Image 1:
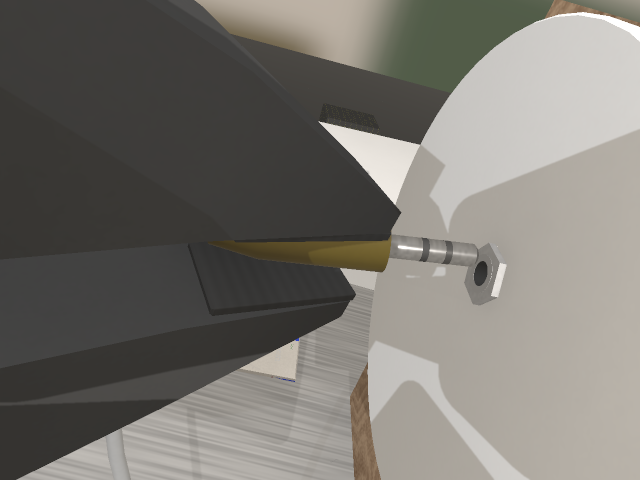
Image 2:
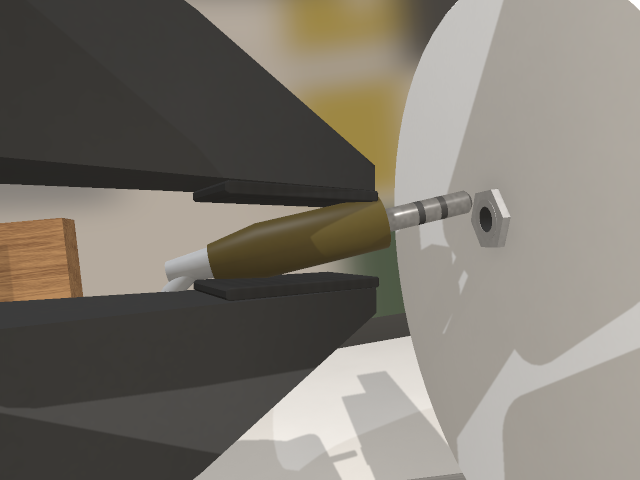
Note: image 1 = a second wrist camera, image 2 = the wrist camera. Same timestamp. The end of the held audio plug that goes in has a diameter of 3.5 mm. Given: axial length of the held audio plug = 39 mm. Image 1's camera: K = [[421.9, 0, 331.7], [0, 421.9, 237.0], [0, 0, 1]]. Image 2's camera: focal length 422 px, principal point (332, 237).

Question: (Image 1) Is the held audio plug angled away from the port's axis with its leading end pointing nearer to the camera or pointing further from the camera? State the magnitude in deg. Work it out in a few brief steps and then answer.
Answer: If it were straight, the held audio plug would be seen about 61° from end-on
It's seen about 65° from end-on
Its back end leans 65 - 61 = 4° further from the camera, so its leading end points nearer to the camera
=> 4° nearer
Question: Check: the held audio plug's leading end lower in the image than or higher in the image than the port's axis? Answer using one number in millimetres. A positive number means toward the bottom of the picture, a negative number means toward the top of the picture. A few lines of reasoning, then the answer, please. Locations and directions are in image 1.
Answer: Leading end at (475, 255), port at (480, 273)
Gap along the axis ≈ 2.6 mm
Pushed straight in, it lands at (490, 259)
Its miss has a component of 16.2 px toward the top of the picture
Scale that way ≈ 6.51 px/mm
Offset = 16.2 / 6.51 = 2.5 mm
=> -2.5
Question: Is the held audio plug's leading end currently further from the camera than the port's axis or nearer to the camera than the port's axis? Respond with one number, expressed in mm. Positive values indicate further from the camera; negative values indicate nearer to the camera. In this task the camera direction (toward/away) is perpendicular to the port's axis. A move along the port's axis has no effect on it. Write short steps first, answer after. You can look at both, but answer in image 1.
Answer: Image 1: leading end at (475, 255), port at (480, 273)
Image 2: leading end at (468, 201), port at (485, 219)
Let g be the gap along the axis, d the offset away from image 1's camera, and s the offset downward in image 1
s ≈ -2.5 mm
In image 1 it looks 1.3 mm out along the axis: 0.87 g + 0.5 d + 0.01 s = 1.3
In image 2 it looks -3.1 mm across the axis (down is positive): 0.56 d + 0.83 s = -3.1
Solving: g = 2.6 mm, d = -1.8 mm
=> -1.8
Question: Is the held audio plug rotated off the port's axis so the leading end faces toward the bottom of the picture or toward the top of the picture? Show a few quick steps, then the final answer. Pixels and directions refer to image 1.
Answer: Leading end at (475, 255)
10 mm back along its center line: (410, 248)
If it were straight, that would be at (413, 241)
The difference has a component of 6.8 px toward the bottom of the picture
At about 6.79 px/mm, that's 6.8 / 6.79 = 1.0 mm
Its back end leans asin(1.0 / 10) = 6° that way, so its leading end points toward the top of the picture
=> up
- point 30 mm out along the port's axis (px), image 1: (292, 232)
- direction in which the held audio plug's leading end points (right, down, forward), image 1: [0.99, 0.11, 0.10]
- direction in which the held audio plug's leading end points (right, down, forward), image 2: [0.96, -0.23, 0.13]
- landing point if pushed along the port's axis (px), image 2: (483, 199)
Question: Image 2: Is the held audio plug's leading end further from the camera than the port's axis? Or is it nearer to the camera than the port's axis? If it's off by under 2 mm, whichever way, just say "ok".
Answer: ok
